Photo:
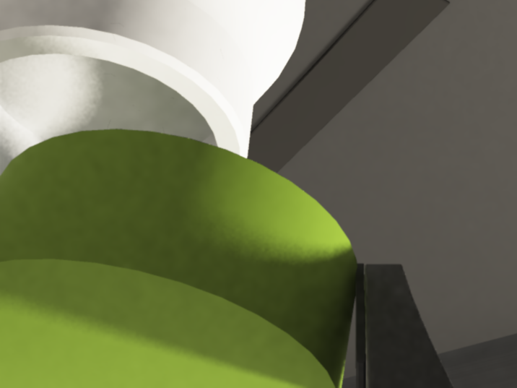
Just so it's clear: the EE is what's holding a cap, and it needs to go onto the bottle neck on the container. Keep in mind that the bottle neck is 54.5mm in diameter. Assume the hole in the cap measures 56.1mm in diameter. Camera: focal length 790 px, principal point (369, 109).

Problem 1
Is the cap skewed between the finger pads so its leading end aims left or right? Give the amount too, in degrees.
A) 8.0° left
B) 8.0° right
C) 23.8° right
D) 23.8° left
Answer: B
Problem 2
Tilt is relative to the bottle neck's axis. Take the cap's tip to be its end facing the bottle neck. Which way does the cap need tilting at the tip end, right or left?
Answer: Left
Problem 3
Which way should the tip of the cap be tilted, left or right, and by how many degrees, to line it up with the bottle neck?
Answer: Left, 8.1 degrees
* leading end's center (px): (178, 252)
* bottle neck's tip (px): (90, 146)
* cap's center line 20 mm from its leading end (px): (139, 365)
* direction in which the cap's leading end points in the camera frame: [0.12, -0.71, 0.69]
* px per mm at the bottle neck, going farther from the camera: 3.5
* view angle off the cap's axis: 59.3°
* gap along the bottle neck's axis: 18.4 mm
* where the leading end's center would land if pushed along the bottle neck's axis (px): (193, 164)
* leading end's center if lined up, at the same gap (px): (64, 235)
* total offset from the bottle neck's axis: 18.1 mm
